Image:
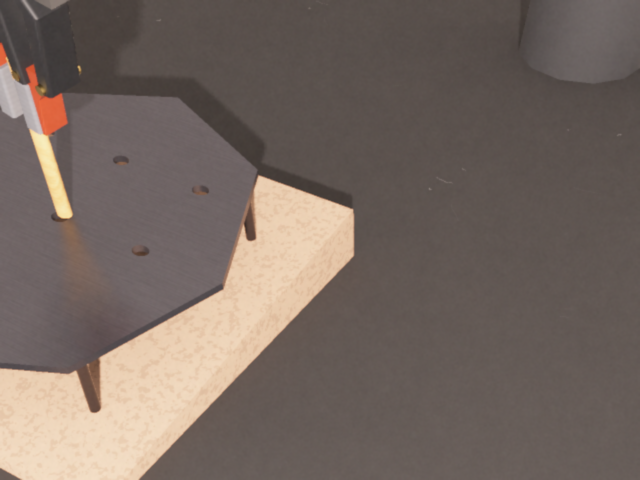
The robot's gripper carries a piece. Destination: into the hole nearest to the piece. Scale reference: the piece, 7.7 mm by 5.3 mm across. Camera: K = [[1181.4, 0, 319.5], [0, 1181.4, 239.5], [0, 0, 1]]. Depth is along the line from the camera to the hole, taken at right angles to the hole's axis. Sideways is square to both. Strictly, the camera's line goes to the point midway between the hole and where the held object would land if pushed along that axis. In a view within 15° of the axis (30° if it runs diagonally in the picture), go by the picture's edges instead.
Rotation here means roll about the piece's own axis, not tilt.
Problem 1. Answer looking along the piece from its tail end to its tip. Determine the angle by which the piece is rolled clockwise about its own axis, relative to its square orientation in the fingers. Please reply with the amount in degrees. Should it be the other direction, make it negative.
-9
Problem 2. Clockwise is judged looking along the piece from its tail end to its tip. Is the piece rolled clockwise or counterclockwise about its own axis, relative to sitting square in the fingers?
Counterclockwise
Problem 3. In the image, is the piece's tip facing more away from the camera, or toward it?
Away
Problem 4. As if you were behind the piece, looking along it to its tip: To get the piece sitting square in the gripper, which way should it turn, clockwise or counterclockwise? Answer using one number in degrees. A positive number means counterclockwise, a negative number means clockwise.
-9
